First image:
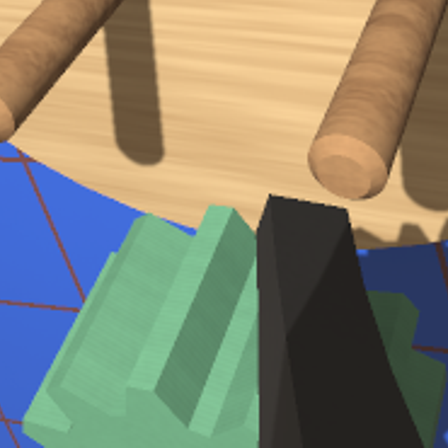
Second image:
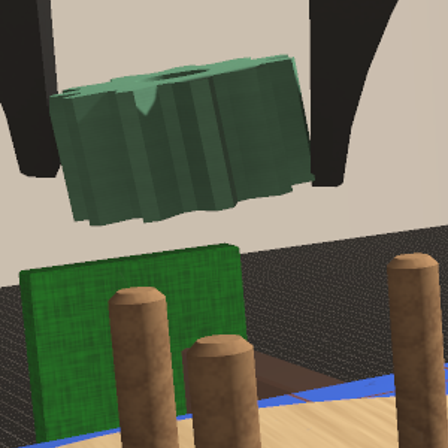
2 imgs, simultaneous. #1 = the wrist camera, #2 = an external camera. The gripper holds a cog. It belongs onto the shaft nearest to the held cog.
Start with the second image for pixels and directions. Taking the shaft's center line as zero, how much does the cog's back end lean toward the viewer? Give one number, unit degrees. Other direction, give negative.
1.2
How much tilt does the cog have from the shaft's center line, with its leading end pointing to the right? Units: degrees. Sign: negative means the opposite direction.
6.7
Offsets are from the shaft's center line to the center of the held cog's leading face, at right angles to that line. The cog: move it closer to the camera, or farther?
Closer
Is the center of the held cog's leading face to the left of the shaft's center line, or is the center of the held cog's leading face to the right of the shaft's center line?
Left
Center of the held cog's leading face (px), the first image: (269, 327)
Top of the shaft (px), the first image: (343, 177)
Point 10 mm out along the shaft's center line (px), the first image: (316, 244)
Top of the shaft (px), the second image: (219, 339)
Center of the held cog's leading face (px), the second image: (197, 197)
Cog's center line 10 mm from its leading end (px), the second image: (183, 126)
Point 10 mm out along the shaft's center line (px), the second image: (213, 269)
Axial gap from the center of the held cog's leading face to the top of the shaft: 20.2 mm
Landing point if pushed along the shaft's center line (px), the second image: (210, 337)
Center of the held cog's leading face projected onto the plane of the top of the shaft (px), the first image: (329, 180)
